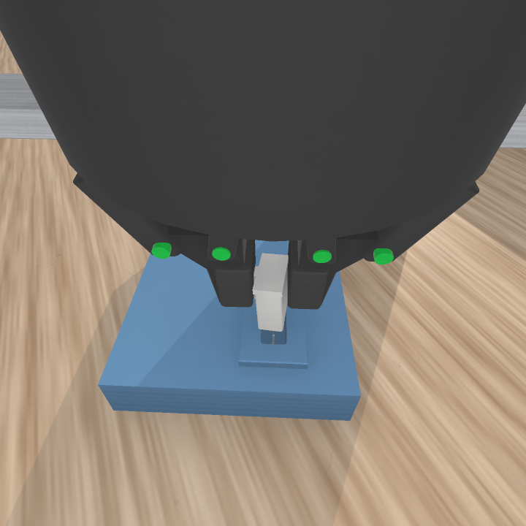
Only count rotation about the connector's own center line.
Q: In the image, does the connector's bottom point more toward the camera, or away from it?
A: Away

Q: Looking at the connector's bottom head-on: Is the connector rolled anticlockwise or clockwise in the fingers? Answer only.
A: Anticlockwise
